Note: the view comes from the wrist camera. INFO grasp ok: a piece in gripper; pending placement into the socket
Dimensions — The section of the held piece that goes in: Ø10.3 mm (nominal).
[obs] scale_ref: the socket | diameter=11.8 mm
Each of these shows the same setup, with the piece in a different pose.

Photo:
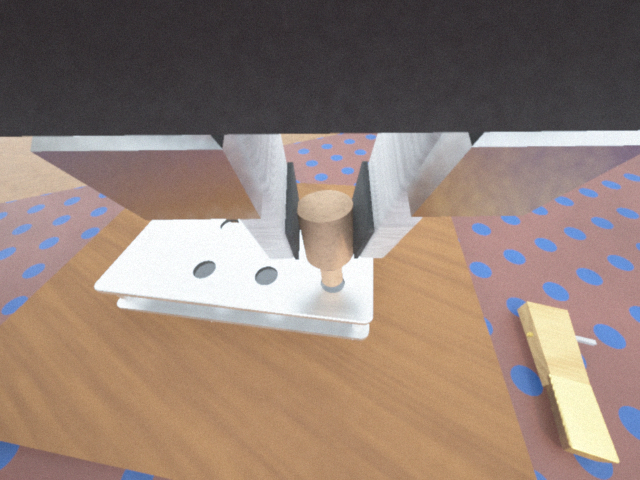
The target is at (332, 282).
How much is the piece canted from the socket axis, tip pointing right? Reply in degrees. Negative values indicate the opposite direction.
+3.8

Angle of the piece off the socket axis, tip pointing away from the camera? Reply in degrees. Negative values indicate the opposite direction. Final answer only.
-5.4

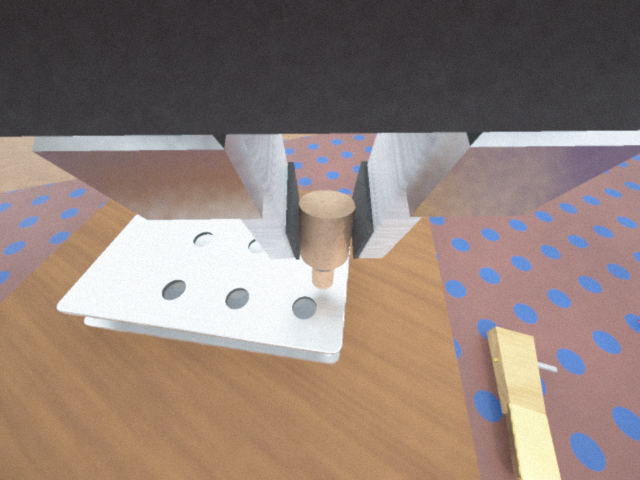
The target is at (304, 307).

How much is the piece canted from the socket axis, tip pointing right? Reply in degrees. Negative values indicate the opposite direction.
-2.9

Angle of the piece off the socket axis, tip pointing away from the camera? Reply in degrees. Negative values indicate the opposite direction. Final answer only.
-12.3

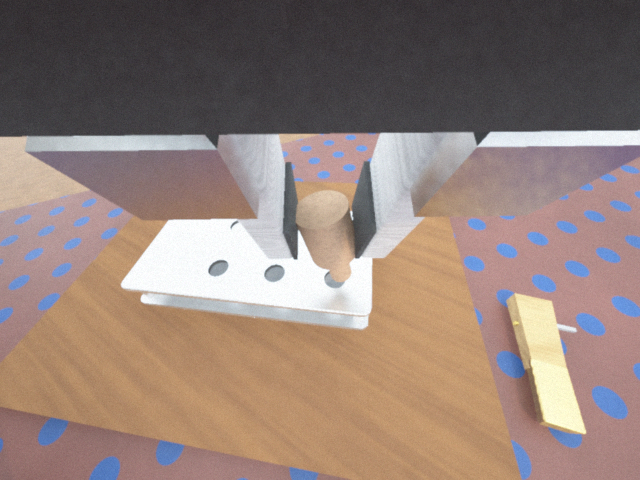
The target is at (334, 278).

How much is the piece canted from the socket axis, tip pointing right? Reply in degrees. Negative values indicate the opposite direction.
+10.7

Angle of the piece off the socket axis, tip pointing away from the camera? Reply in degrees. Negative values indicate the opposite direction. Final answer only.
-2.0

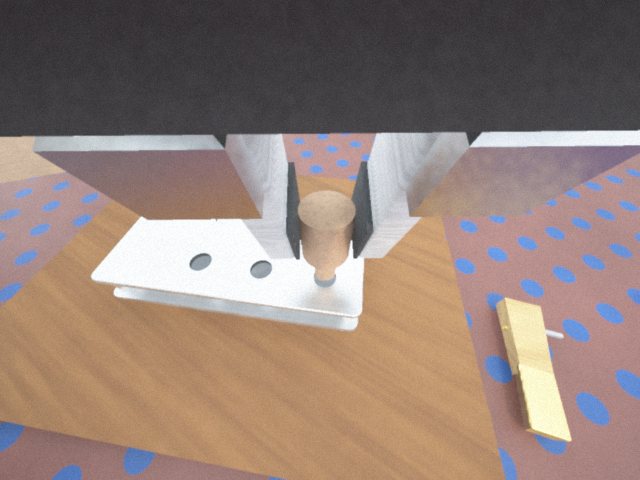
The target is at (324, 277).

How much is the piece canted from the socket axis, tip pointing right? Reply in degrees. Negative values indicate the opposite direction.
0.0

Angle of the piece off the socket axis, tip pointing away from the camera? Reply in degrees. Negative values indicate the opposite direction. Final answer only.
0.0

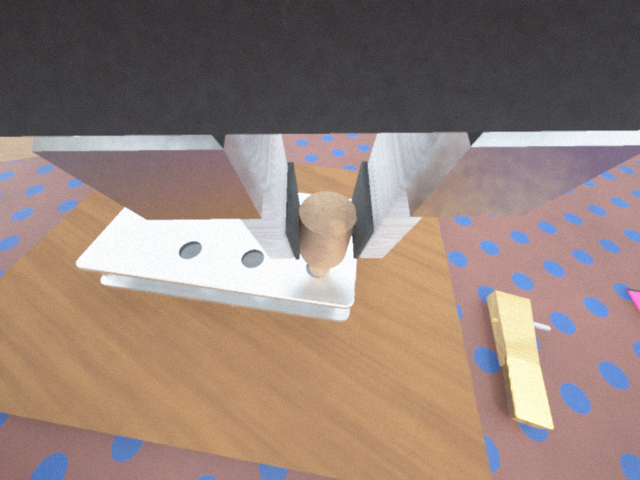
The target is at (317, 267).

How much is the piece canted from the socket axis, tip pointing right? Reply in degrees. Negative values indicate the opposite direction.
-2.5

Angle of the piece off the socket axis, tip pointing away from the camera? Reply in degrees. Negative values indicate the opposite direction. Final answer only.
+3.0
